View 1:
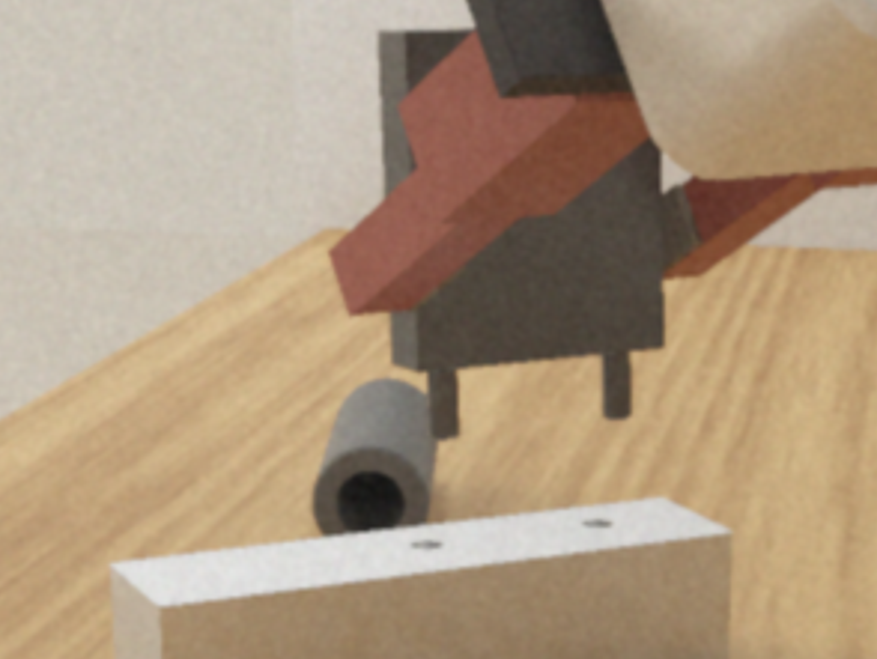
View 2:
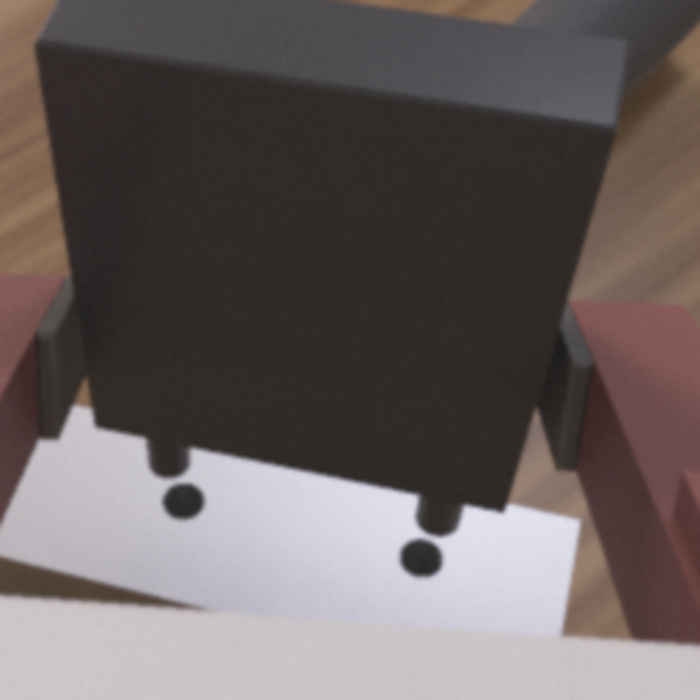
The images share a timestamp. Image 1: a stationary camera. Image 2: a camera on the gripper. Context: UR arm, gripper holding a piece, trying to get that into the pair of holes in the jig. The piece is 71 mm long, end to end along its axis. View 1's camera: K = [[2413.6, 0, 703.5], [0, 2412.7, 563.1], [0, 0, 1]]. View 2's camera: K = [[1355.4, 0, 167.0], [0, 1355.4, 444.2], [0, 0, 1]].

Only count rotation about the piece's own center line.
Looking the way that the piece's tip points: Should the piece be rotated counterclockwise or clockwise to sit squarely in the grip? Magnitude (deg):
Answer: Counterclockwise, 10°
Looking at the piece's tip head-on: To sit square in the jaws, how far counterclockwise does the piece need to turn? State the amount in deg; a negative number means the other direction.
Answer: -10
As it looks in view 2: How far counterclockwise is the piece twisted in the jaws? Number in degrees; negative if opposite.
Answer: -10
